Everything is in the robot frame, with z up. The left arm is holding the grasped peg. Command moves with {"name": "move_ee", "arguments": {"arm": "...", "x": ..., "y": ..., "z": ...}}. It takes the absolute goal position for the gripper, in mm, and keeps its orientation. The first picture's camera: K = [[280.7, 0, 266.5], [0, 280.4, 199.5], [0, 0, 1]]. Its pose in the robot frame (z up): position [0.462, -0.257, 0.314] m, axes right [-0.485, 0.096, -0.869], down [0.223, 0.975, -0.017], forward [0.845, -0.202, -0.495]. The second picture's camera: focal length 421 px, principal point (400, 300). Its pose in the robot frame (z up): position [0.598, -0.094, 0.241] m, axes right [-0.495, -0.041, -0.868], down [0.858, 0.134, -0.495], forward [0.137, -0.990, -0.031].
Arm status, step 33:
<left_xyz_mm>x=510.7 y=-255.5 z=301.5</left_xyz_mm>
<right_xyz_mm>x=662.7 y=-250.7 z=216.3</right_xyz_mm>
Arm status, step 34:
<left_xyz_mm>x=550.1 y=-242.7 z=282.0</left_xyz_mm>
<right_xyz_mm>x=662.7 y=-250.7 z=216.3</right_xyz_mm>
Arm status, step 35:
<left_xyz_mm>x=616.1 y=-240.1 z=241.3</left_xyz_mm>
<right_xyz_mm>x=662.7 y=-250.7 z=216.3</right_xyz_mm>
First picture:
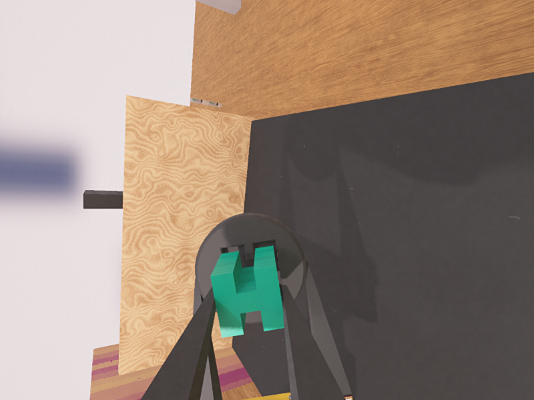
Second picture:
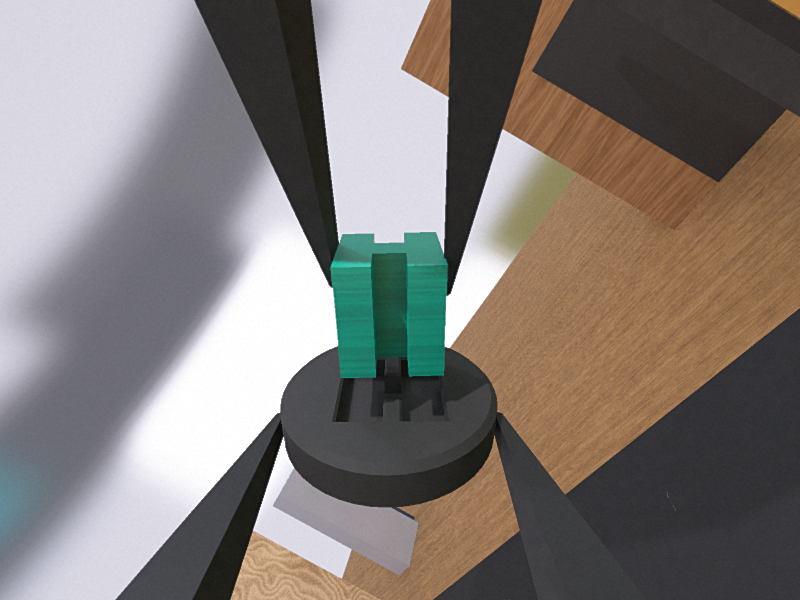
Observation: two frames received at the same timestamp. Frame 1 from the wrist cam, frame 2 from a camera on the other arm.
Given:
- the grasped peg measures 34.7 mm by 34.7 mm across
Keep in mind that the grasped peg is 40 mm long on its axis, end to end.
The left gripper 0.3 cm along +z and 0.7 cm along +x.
{"name": "move_ee", "arguments": {"arm": "left", "x": 623.1, "y": -240.1, "z": 244.3}}
